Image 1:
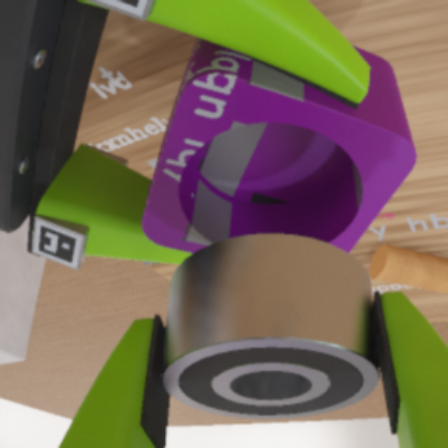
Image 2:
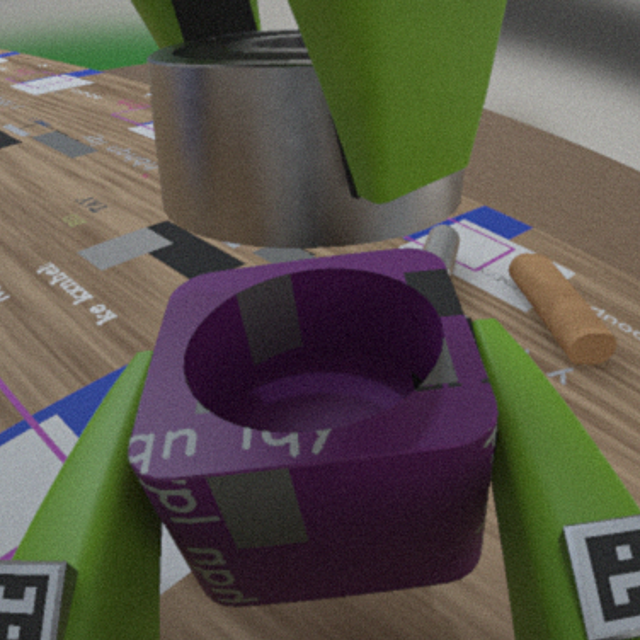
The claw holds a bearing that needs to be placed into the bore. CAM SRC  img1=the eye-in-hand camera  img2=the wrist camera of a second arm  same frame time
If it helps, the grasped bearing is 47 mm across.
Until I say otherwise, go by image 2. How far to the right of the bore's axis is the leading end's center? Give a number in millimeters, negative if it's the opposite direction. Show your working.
Leading end at (312, 184), bore at (311, 336)
Gap along the axis ≈ 28.5 mm
Pushed straight in, it lands at (331, 327)
Its miss has a component of 21.7 px to the right
Scale that way ≈ 5.49 px/mm
Offset = 21.7 / 5.49 = 4.0 mm
Answer: 4.0
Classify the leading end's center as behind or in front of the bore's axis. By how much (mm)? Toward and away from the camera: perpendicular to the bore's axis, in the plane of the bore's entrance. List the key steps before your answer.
Image 2: leading end at (312, 184), bore at (311, 336)
Image 1: leading end at (270, 294), bore at (270, 197)
Let g be the gap along the axis, d the offset away from image 2's camera, and s the offset to the right in image 2
s ≈ 4.0 mm
In image 2 it looks 23.9 mm out along the axis: 0.8 g + 0.59 d - 0.01 s = 23.9
In image 1 it looks 0.5 mm across the axis (right is positive): 0.96 d - 0.28 s = 0.5
Solving: g = 28.7 mm, d = 1.7 mm
Answer: 1.7 mm behind
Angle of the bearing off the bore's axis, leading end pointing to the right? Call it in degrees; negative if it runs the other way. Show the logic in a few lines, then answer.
Leading end at (312, 184)
10 mm back along its center line: (311, 124)
If it were straight, that would be at (304, 125)
The difference has a component of 7.3 px to the right
At about 6.68 px/mm, that's 7.3 / 6.68 = 1.1 mm
Its back end leans asin(1.1 / 10) = 6° that way, so its leading end points to the left
Answer: -6
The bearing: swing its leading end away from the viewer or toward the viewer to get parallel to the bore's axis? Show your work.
If it were straight, the bearing would be seen about 68° from end-on
It's seen about 70° from end-on
Its back end leans 70 - 68 = 2° away from the viewer, so its leading end points toward the viewer
Answer: away
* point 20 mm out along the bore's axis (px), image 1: (269, 255)
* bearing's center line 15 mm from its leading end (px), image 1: (270, 353)
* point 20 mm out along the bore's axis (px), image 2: (294, 239)
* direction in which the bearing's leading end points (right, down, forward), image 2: [-0.05, 0.75, 0.65]
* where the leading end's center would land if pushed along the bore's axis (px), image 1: (272, 209)
